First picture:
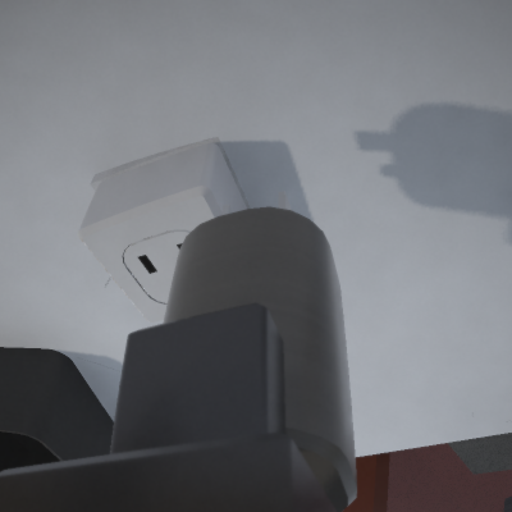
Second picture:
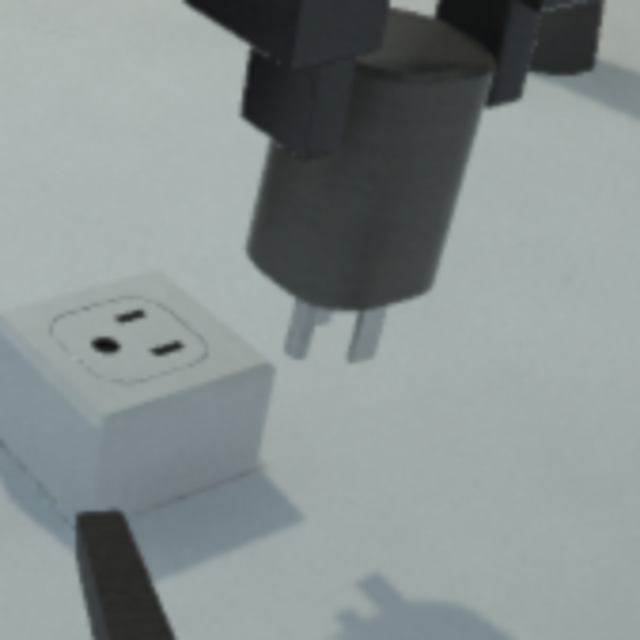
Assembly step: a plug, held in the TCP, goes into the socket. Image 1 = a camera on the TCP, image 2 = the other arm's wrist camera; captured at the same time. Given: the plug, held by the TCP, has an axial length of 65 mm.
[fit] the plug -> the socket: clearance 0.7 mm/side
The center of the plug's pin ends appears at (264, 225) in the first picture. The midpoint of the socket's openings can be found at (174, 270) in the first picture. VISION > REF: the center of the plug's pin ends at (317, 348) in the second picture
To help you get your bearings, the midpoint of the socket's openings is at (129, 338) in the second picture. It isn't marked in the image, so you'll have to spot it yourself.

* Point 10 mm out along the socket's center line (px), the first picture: (170, 294)
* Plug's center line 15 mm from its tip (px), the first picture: (262, 266)
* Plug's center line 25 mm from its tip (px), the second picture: (346, 235)
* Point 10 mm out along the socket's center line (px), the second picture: (135, 297)
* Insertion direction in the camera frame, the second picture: [-0.11, 0.91, 0.41]
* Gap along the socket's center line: 14.1 mm
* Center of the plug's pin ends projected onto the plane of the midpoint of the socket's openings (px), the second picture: (304, 407)
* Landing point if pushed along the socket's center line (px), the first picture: (265, 191)
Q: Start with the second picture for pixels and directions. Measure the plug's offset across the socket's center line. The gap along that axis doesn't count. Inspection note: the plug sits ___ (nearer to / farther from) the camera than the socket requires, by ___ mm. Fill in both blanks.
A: Nearer to, 10.9 mm
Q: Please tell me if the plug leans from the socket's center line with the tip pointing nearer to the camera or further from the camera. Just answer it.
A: Nearer
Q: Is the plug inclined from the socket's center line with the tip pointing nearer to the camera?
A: Yes
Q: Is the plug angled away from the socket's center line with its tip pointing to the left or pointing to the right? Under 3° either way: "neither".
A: neither
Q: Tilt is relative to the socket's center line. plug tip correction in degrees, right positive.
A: 2
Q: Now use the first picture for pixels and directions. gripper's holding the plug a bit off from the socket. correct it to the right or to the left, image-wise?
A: to the left
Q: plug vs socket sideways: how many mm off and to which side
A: 21.6 mm, right
